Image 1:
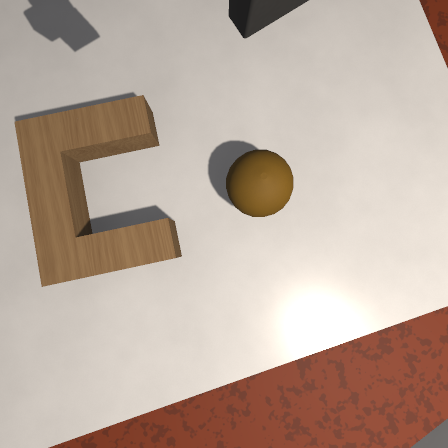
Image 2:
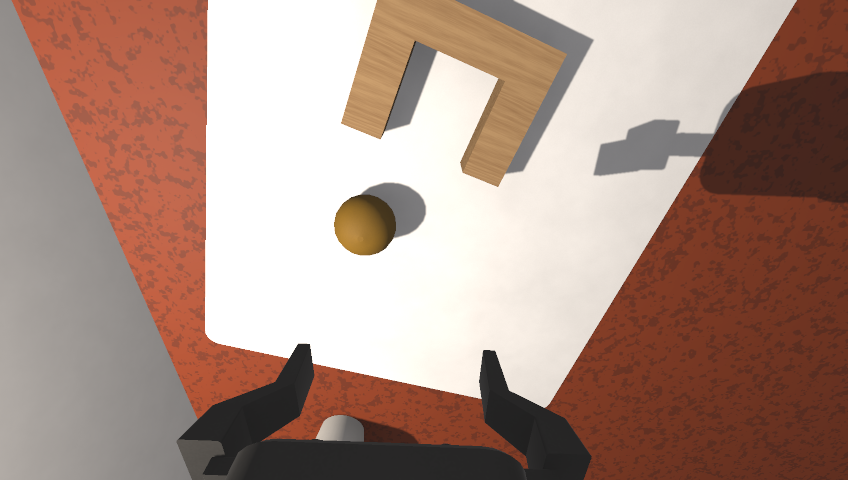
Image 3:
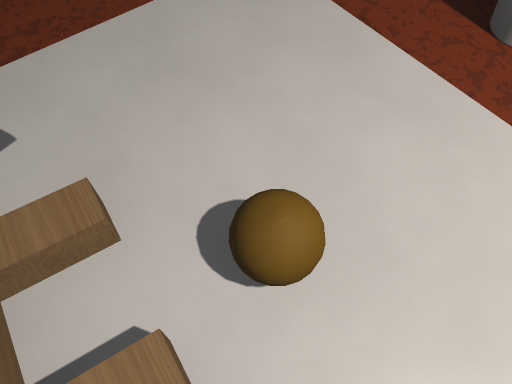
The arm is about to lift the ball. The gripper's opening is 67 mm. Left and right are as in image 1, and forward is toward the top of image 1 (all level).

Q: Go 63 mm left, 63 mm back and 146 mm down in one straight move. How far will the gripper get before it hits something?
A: All the way
